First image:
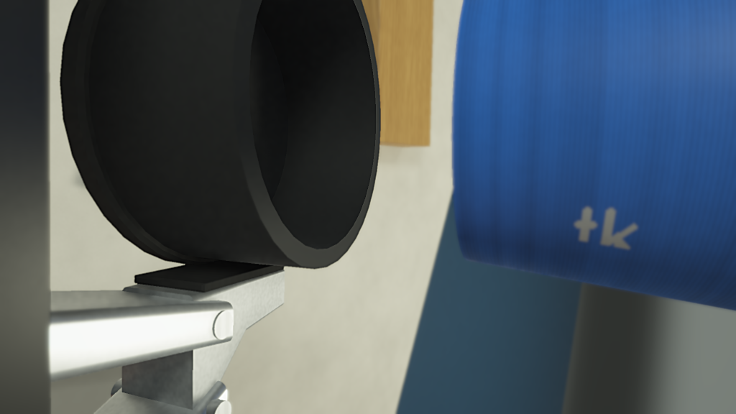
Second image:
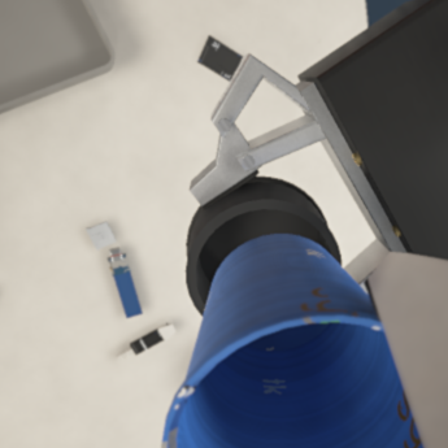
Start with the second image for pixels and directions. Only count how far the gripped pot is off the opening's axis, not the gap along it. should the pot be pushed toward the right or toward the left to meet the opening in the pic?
toward the left
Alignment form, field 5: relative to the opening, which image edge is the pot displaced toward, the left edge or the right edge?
Right edge
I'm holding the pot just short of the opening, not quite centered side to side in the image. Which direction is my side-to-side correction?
Leftward.
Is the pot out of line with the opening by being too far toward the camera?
Yes
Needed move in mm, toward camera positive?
-5.5 mm
